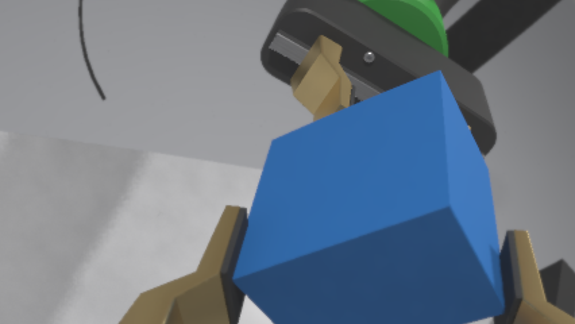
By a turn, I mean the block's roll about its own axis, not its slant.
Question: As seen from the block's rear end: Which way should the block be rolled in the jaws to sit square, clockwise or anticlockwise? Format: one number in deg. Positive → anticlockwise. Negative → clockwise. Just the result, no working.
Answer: -31
